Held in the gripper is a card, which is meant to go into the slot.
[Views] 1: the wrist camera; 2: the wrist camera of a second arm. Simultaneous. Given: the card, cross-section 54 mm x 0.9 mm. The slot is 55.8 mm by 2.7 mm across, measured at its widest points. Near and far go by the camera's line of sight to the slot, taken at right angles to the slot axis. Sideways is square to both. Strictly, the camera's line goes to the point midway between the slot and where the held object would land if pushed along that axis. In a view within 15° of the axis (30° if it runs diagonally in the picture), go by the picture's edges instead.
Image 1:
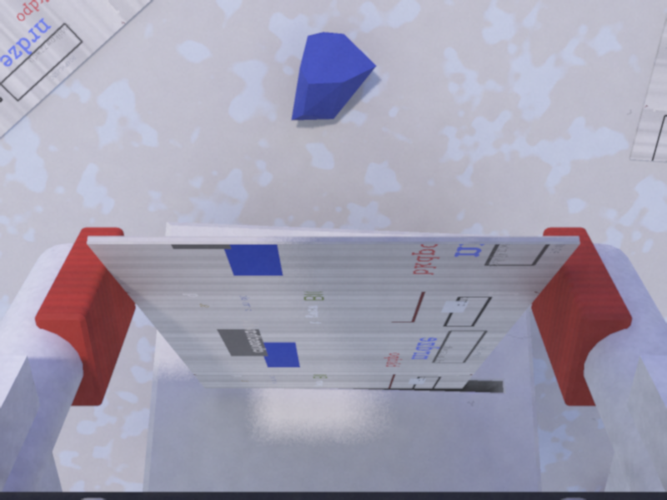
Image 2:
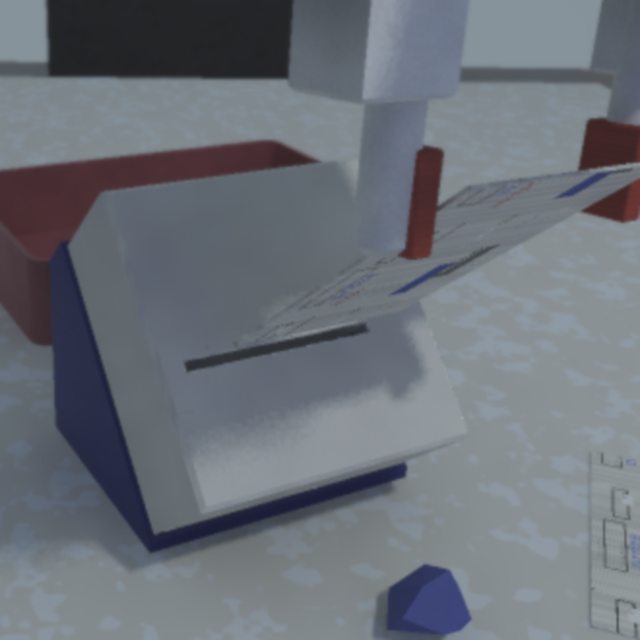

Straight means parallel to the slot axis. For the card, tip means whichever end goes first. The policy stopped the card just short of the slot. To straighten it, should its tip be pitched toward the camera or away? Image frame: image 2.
Its tip should be pitched away from the camera.
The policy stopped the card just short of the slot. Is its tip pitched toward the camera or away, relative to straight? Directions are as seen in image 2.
Its tip is pitched toward the camera.
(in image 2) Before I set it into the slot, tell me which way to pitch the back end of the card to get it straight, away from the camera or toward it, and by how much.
Toward the camera by 4°
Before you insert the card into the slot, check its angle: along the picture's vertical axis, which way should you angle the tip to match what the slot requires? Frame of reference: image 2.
Down
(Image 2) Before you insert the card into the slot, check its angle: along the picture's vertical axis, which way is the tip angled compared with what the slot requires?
Up
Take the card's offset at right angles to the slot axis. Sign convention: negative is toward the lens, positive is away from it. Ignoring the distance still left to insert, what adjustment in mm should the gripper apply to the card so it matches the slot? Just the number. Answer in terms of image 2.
-10.0
